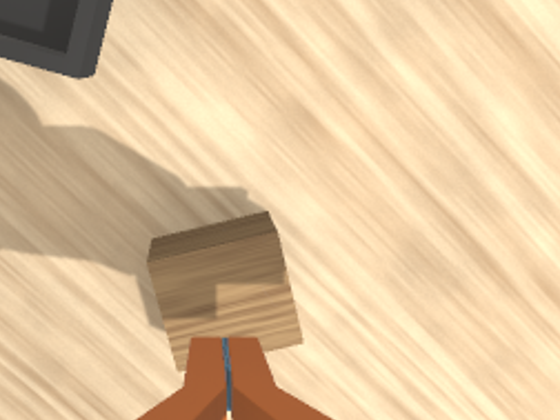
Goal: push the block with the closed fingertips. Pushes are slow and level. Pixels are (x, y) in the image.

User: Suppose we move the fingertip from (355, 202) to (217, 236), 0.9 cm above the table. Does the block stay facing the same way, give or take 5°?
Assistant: No.
